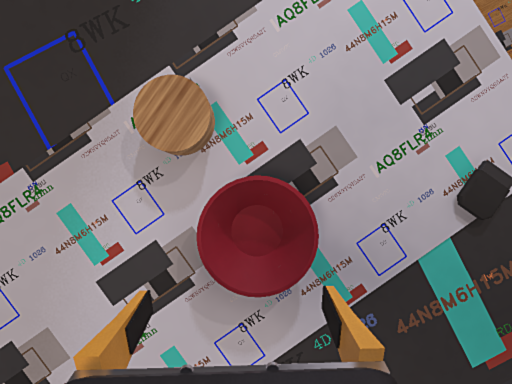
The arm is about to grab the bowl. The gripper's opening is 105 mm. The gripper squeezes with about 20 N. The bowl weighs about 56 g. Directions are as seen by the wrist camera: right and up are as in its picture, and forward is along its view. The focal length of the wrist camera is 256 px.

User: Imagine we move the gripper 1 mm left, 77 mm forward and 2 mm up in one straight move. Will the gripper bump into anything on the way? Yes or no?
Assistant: Yes
